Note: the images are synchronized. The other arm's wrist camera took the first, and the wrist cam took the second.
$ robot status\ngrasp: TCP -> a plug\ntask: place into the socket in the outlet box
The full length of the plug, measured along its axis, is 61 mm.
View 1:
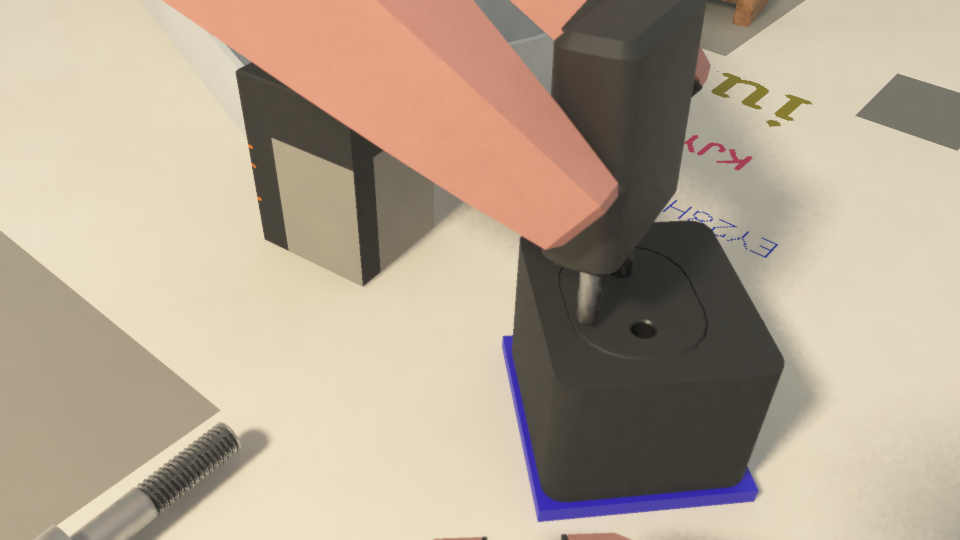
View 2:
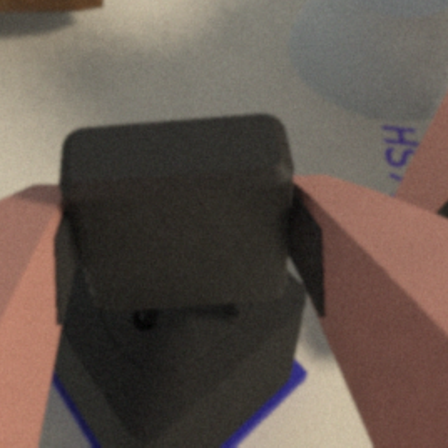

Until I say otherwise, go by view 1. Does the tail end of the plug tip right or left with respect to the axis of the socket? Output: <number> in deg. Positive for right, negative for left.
-2
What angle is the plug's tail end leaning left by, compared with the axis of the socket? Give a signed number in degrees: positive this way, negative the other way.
2
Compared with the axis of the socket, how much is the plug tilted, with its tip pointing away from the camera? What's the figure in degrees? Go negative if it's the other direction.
-5
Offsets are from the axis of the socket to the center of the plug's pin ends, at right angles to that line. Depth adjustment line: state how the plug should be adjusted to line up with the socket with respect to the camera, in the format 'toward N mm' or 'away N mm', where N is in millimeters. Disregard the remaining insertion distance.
away 1.7 mm
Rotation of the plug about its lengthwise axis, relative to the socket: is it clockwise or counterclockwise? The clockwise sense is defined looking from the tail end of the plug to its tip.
Clockwise
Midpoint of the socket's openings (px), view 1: (631, 297)
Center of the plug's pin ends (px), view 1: (604, 294)
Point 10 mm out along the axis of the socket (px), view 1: (638, 261)
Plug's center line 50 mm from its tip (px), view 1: (630, 66)
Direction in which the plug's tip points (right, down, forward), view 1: [-0.01, 0.82, 0.57]
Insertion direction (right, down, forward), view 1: [-0.03, 0.77, 0.64]
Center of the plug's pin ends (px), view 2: (191, 311)
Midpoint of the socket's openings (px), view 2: (176, 293)
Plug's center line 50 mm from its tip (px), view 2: (177, 183)
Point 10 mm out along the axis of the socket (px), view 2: (176, 269)
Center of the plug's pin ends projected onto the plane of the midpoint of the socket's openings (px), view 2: (191, 313)
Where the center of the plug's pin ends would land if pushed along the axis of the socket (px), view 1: (603, 298)
